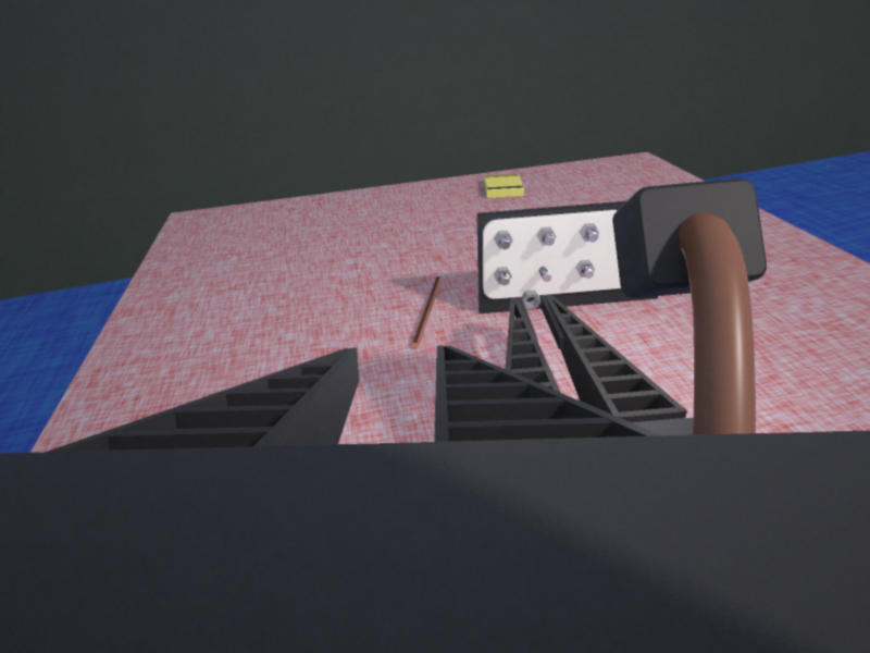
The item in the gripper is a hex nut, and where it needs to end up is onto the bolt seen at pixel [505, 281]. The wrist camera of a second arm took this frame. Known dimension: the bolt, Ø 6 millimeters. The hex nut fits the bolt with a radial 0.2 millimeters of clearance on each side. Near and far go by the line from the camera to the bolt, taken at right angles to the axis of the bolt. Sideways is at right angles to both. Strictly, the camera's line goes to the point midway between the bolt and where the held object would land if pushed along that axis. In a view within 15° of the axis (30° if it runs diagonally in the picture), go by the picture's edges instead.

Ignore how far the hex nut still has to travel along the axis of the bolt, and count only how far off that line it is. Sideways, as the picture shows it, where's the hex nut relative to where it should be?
Too far right
